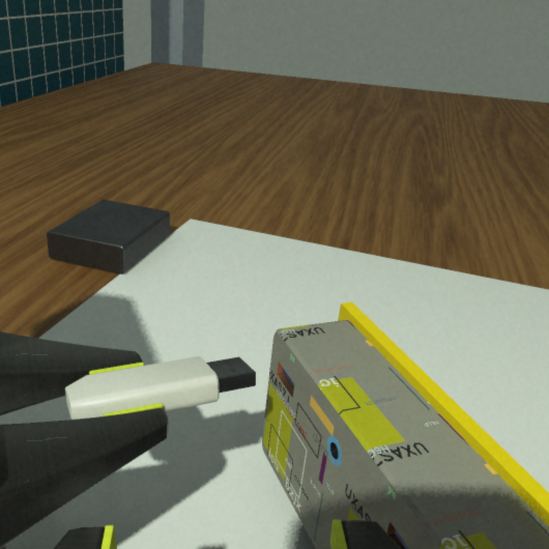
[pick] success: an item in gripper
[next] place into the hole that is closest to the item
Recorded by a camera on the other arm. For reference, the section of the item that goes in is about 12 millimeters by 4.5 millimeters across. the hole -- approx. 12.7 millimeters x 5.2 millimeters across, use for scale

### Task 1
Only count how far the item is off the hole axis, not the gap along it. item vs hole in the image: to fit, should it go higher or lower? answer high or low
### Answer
low

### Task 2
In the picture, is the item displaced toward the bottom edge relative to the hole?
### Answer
No

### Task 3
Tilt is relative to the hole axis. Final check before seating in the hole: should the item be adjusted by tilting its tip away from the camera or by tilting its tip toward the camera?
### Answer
It should be adjusted by tilting its tip 2.2° toward the camera.

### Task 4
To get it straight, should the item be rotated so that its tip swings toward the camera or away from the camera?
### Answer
Toward the camera

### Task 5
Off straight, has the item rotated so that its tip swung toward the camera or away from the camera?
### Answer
Away from the camera

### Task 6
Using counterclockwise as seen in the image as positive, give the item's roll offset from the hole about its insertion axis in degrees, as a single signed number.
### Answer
12.0

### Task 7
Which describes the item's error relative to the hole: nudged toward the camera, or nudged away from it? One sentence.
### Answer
It's nudged toward the camera.

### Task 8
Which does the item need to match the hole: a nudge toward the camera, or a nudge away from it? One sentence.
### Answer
It needs a nudge away from the camera.

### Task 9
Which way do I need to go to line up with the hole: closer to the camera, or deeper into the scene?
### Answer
Deeper into the scene.

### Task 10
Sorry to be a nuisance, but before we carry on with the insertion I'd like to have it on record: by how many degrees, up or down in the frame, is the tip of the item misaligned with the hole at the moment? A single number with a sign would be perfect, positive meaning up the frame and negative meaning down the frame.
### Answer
+1.6°

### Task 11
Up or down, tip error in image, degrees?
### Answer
Up 1.6°

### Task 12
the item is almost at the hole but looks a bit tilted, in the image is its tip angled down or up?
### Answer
its tip is angled up.

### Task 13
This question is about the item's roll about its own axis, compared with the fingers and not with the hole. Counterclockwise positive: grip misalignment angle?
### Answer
+12.0°
